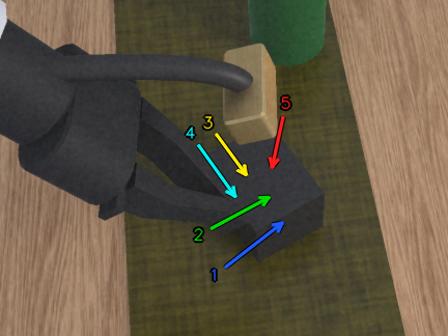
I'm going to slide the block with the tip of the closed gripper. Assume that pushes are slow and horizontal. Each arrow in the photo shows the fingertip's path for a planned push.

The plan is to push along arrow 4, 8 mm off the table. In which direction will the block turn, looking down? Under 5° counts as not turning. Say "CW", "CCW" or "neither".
CCW
